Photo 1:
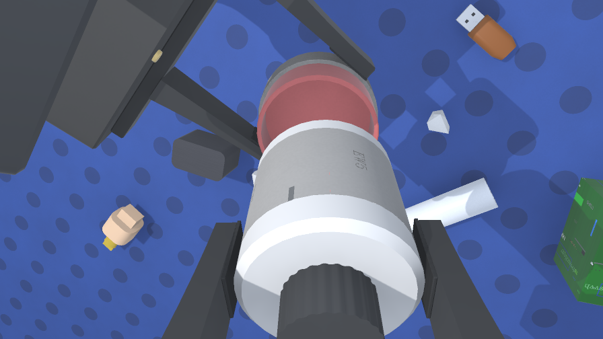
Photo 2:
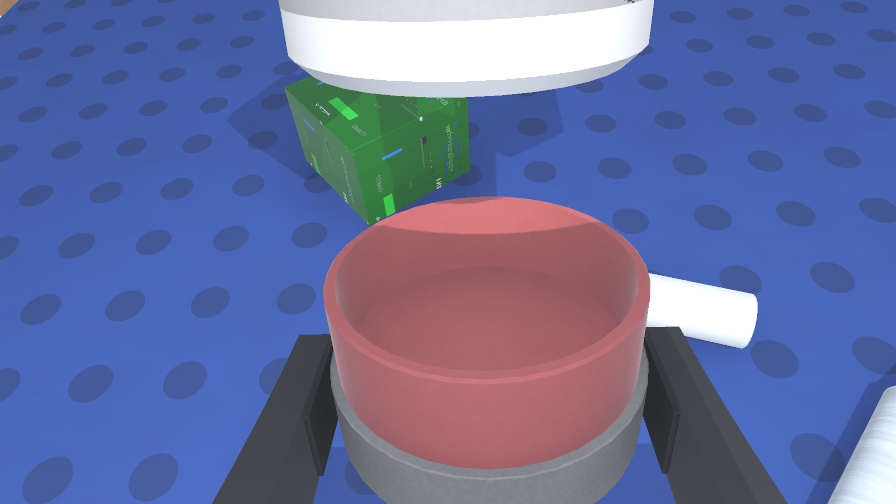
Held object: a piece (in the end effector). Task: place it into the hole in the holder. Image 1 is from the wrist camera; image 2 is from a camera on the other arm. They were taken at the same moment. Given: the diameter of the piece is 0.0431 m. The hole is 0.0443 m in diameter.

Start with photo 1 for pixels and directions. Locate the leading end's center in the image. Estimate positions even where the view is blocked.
(324, 177)

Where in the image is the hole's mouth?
(317, 135)

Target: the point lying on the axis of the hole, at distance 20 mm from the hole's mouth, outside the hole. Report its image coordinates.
(317, 160)

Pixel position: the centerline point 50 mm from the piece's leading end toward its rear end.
(328, 305)

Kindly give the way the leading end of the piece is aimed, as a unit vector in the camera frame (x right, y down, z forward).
[0.03, -0.55, 0.84]

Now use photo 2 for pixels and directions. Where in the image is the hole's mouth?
(483, 267)

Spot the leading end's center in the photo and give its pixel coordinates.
(466, 55)

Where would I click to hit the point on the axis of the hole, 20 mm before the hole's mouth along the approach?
(479, 140)

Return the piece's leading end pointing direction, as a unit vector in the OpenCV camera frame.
[0.04, 0.87, 0.50]

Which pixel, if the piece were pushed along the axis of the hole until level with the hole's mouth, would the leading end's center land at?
(474, 260)

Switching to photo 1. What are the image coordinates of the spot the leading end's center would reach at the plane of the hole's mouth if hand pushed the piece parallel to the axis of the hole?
(323, 135)

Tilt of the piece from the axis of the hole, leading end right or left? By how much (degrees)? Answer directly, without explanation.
left, 1°

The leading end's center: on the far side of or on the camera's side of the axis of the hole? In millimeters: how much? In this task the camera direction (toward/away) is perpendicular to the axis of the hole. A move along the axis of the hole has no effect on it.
far side, 0.3 mm

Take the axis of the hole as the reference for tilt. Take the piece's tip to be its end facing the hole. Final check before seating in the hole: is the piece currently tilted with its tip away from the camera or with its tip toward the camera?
It is tilted with its tip 2° toward the camera.

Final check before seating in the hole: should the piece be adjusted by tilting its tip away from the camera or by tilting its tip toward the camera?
It should be adjusted by tilting its tip 2° away from the camera.

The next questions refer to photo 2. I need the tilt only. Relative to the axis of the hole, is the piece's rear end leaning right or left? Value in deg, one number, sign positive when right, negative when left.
+1
